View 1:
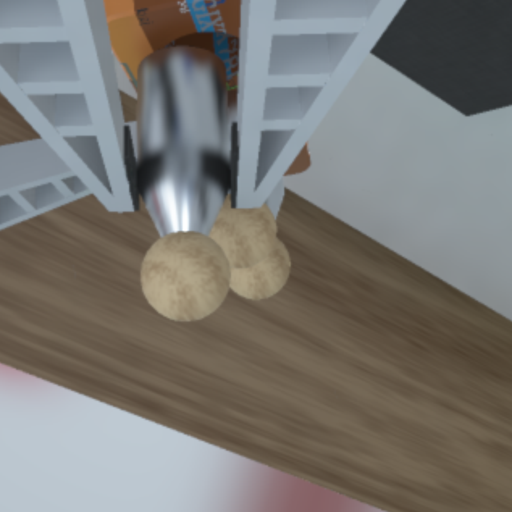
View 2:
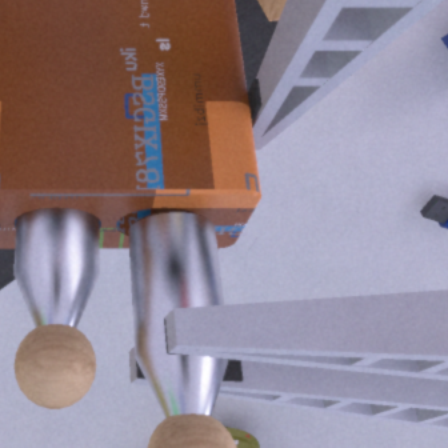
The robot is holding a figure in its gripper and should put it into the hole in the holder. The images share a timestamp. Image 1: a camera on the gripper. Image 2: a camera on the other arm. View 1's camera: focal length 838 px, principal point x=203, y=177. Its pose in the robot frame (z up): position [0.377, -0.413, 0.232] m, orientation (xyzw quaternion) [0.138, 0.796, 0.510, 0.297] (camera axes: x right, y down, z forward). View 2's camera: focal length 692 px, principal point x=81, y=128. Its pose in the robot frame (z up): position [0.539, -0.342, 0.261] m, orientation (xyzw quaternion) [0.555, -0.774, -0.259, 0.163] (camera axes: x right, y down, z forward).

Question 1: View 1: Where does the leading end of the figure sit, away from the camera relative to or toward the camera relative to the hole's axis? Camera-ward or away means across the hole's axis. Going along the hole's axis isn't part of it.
toward
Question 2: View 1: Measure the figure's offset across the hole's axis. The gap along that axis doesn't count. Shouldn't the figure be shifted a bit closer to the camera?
No
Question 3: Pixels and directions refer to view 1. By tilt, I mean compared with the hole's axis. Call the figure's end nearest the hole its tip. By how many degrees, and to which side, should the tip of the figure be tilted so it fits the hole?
3.0° to the left
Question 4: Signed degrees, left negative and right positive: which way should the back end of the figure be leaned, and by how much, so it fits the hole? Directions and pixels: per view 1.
+3.0°
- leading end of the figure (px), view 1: x=181, y=69
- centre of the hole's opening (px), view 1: x=204, y=59
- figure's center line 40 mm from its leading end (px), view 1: x=186, y=317
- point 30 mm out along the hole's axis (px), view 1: x=221, y=234
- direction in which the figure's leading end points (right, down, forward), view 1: [-0.03, -0.89, 0.45]
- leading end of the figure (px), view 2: x=171, y=228
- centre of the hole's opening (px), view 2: x=159, y=224
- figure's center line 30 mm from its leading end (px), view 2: x=189, y=428
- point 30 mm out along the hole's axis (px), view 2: x=171, y=417
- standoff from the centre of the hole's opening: 2.0 mm
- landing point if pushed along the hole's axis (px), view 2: x=170, y=216
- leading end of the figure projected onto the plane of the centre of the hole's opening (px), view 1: x=180, y=59
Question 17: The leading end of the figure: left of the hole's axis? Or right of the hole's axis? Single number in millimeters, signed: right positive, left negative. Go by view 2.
+1.8
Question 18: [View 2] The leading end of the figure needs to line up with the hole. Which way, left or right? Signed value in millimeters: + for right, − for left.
-1.8
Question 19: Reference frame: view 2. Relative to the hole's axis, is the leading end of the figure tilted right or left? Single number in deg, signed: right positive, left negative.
-1.3
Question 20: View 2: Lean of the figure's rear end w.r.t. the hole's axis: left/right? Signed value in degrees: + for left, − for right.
-1.3
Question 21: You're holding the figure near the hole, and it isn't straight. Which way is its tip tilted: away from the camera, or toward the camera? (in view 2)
away
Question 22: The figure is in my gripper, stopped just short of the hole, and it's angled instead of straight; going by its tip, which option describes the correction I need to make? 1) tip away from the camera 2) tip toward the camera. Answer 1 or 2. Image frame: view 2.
2
